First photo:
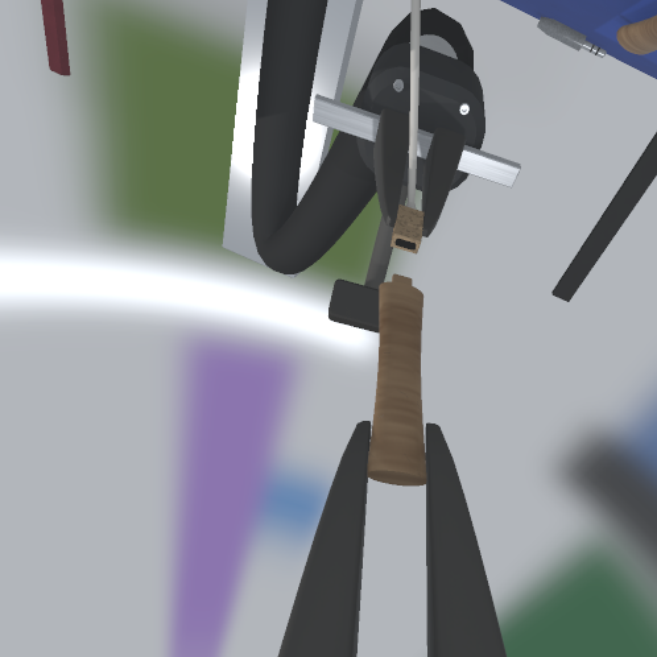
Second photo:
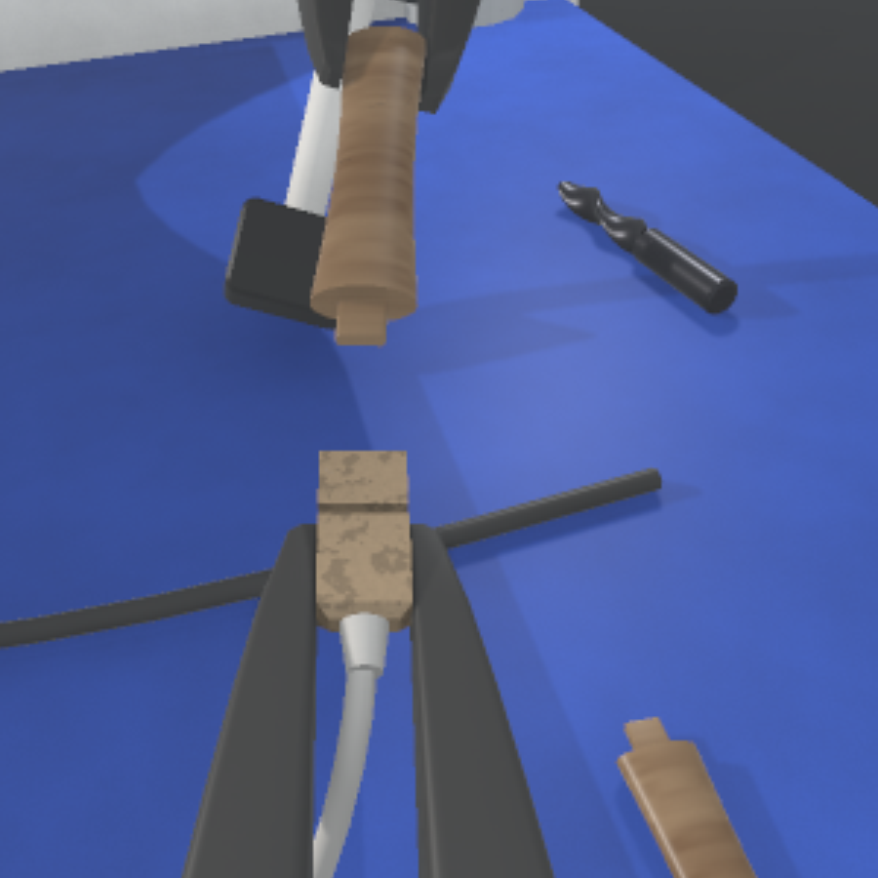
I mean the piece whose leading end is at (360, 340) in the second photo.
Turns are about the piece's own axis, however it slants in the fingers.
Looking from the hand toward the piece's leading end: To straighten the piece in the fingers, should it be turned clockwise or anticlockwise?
Anticlockwise
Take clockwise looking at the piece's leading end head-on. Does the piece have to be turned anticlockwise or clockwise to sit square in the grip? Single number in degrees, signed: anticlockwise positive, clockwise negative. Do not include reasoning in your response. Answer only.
-16
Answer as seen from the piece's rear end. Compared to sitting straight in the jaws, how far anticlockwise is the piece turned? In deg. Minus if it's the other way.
-16
